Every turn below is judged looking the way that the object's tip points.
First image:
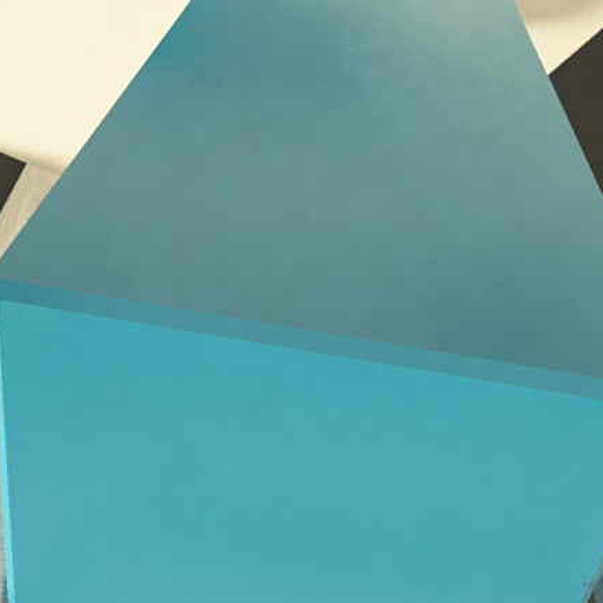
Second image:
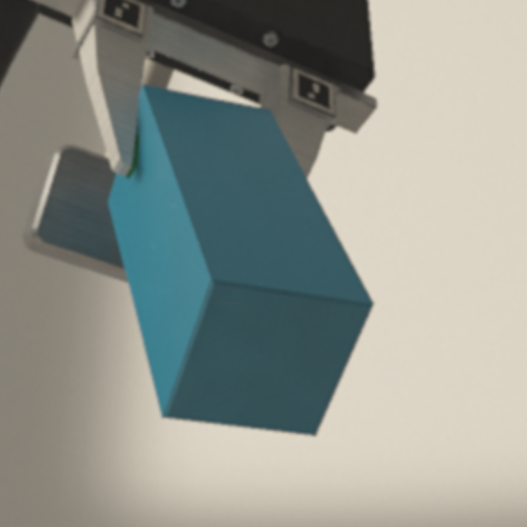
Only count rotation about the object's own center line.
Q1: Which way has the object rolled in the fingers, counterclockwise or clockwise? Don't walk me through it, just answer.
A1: clockwise

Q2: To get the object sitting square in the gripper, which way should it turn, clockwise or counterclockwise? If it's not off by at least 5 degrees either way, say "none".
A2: counterclockwise
